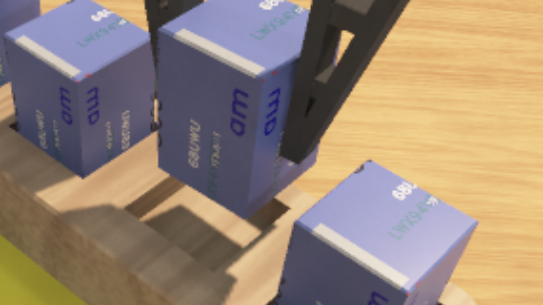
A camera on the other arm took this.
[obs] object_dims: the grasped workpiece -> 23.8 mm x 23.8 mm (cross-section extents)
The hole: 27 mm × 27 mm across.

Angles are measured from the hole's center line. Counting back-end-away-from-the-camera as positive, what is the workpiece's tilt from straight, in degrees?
1.8 degrees
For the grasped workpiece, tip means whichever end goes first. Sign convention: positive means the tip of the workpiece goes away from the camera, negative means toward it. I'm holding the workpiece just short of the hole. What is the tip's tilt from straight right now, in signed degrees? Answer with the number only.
-1.8
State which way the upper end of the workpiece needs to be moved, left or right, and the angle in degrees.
Right, 1.7 degrees
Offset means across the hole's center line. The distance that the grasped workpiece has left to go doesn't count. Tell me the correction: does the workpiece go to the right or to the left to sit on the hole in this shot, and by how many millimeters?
To the left, 5.2 millimeters
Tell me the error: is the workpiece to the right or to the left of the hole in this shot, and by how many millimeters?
To the right, 5.2 millimeters
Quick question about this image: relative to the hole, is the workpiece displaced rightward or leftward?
It's displaced rightward.
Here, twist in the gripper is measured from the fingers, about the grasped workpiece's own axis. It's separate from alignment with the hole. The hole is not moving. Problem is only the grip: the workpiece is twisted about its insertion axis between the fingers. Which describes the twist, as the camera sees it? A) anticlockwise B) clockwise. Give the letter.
B
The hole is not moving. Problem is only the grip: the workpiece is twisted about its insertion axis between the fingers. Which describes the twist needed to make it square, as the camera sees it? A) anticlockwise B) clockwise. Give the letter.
A
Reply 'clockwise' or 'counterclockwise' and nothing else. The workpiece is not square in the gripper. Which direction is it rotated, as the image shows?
clockwise
